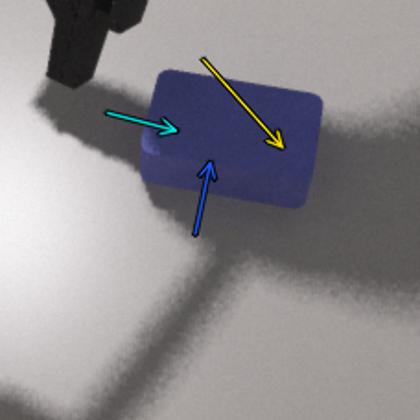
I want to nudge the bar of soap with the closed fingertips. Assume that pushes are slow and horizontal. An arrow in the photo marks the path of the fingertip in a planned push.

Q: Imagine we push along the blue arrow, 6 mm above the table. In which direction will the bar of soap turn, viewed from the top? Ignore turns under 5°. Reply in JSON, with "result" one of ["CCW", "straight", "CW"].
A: {"result": "CW"}
